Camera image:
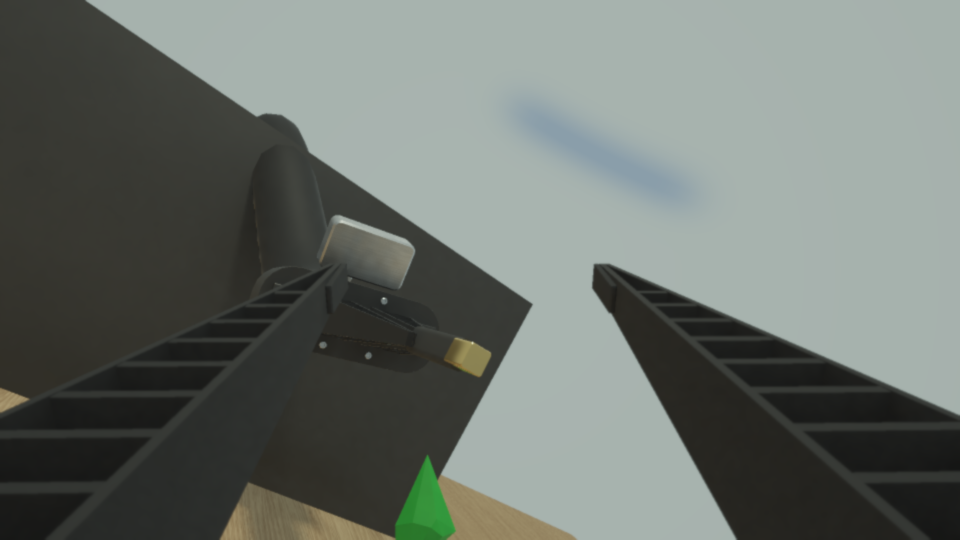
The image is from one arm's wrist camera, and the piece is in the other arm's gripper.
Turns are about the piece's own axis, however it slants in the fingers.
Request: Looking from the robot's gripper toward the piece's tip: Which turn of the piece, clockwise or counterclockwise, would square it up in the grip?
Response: Clockwise
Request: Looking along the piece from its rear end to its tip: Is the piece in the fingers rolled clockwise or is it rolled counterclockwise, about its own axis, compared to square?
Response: Counterclockwise
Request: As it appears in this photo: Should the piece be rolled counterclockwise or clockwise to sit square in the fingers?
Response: Counterclockwise
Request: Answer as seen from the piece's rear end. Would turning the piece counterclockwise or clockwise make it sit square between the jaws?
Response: Clockwise
